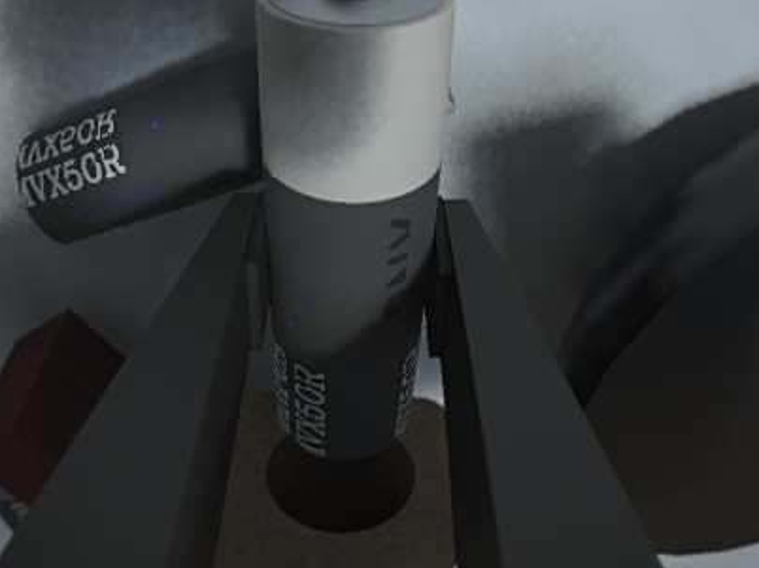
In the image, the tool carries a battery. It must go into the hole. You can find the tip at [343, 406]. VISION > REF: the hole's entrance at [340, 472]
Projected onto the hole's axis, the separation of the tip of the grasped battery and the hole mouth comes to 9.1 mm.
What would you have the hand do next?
Tilt the battery's back end 4° away from the camera, pivoting on its tip. Move the battery 7 mm towards the camera. Then slide it straight in.
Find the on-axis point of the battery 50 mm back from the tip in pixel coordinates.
[352, 148]
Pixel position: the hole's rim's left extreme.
[266, 468]
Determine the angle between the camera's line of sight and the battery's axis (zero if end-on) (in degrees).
36°
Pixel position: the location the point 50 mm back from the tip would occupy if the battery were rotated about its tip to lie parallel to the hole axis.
[353, 132]
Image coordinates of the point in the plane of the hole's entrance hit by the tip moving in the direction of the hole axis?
[342, 440]
